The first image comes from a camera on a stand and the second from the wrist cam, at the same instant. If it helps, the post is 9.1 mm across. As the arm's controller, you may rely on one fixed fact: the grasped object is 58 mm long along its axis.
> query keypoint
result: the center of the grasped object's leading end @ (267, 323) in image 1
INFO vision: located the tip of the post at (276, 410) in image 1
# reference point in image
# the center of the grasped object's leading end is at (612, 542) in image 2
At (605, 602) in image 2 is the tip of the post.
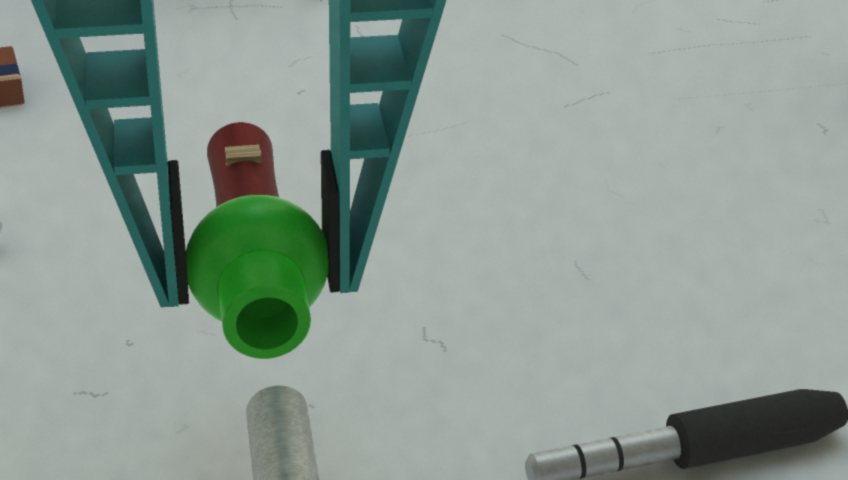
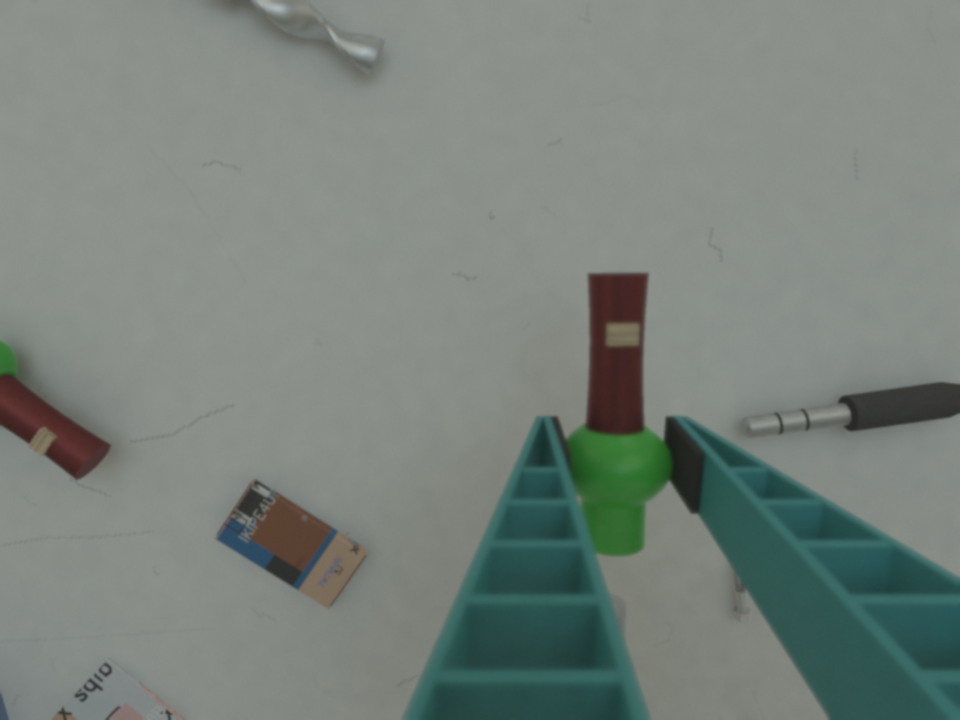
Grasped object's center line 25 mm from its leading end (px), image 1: (254, 242)
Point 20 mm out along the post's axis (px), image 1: (266, 335)
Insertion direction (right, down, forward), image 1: [0.16, 0.51, -0.85]
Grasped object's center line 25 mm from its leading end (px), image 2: (614, 431)
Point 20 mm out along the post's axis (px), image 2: (608, 519)
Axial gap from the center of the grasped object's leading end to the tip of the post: 16.6 mm
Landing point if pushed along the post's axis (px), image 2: (609, 613)
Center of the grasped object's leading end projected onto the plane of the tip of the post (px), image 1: (275, 385)
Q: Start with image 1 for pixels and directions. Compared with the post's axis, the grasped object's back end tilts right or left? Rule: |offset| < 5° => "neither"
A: neither
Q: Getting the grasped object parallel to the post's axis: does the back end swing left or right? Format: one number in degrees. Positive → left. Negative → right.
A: -1
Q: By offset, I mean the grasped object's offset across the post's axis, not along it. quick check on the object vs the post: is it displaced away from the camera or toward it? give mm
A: toward the camera, 4.5 mm
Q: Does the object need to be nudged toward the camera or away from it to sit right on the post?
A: Away from it
